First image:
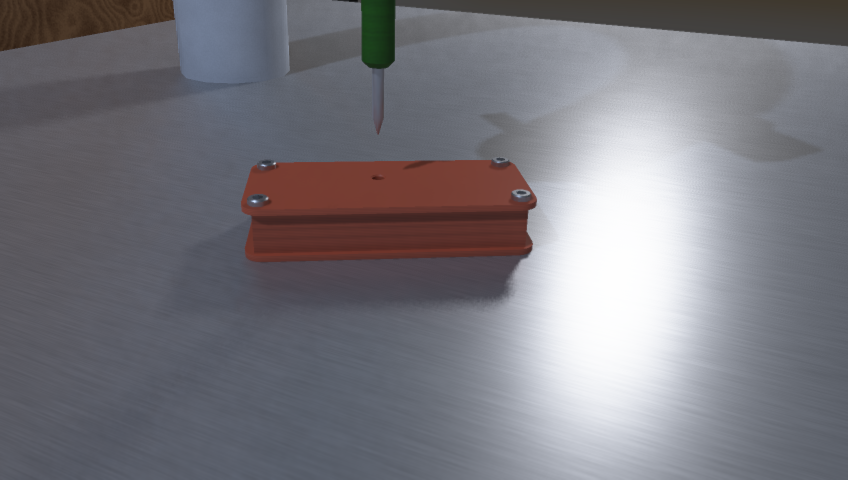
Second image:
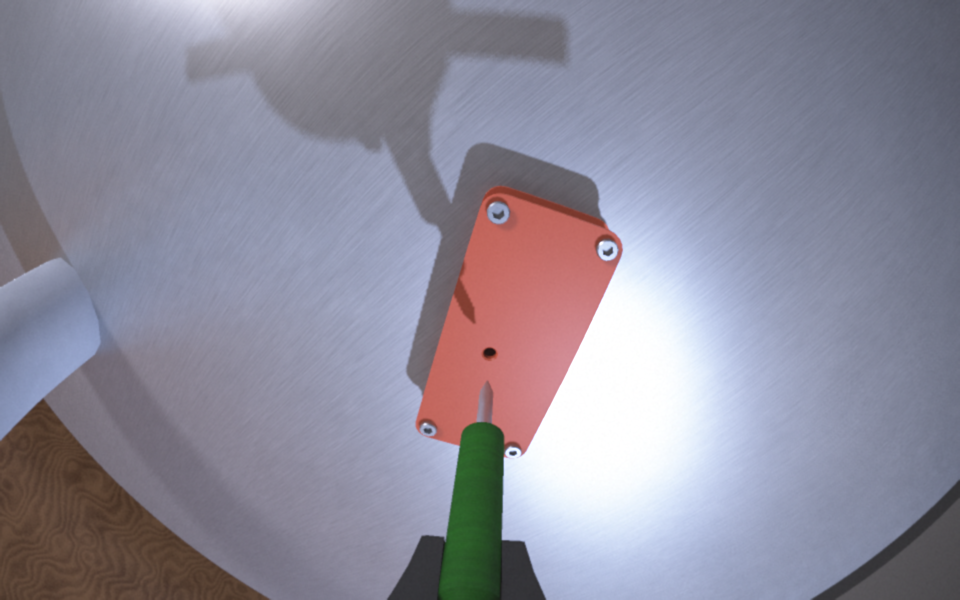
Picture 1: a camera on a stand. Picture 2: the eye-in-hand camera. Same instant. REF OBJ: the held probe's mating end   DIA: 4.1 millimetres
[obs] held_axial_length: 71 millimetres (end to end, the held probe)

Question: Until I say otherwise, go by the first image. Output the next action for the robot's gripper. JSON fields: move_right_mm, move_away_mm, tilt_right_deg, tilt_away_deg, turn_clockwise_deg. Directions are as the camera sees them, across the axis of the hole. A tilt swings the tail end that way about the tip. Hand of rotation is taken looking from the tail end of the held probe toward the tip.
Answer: {"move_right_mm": 0.1, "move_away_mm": 0.0, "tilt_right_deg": 0, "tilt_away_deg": 0, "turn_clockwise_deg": 0}
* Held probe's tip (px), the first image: x=378, y=134
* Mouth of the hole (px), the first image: x=378, y=177
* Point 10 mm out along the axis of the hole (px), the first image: x=378, y=150
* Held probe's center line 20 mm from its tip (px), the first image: x=378, y=76
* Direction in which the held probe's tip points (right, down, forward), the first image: [-0.03, 0.91, 0.42]
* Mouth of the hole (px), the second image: x=489, y=354
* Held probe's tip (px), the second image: x=487, y=381
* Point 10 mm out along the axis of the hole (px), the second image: x=488, y=370
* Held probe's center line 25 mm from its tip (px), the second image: x=482, y=437
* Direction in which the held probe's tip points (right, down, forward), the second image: [0.06, -0.40, 0.91]
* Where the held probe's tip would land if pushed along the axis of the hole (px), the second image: x=489, y=354
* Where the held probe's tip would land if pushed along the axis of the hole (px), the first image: x=378, y=177
